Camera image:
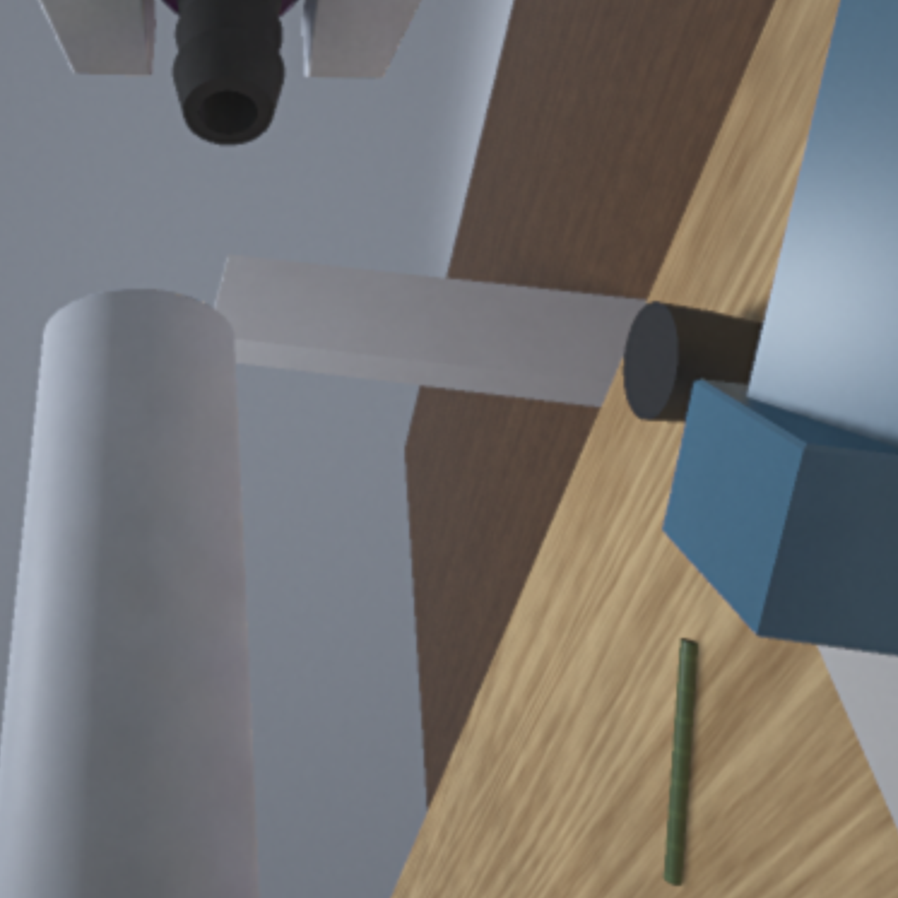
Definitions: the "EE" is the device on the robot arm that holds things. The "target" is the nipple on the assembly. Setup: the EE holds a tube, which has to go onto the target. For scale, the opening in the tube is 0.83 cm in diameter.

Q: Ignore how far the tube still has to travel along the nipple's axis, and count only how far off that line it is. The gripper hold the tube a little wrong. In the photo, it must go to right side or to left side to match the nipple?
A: Right side
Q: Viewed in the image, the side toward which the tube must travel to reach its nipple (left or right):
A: Right
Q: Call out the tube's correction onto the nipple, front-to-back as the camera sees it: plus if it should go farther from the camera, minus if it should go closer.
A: -1.6 mm
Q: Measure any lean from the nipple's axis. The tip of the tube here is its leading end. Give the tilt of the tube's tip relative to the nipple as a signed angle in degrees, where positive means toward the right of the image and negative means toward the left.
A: -2°
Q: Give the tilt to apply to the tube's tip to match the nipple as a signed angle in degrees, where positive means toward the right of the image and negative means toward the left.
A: +2°
